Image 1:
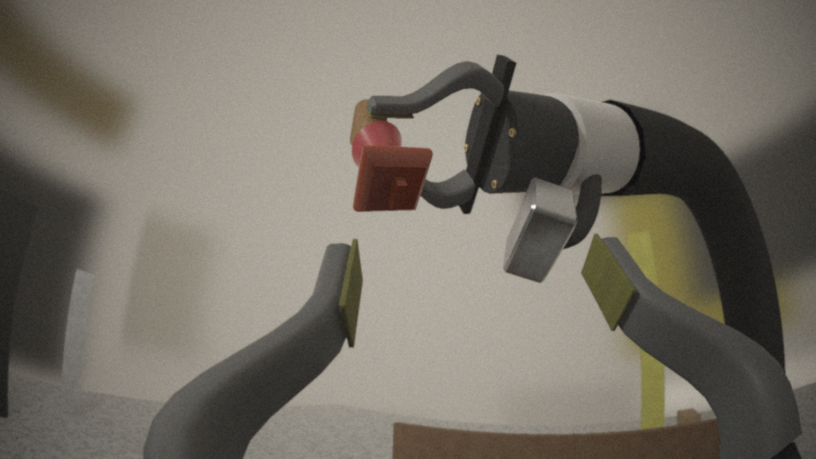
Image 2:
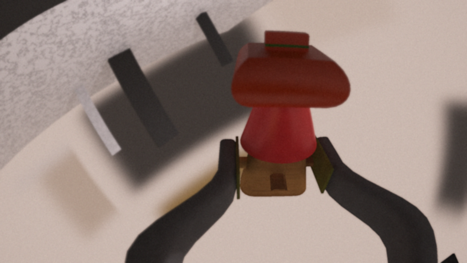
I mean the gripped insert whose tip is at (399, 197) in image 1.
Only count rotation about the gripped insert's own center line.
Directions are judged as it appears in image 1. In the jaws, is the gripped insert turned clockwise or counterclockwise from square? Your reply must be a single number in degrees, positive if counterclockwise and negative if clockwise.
-4
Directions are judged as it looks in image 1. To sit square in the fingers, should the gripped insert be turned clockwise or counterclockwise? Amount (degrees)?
4° counterclockwise
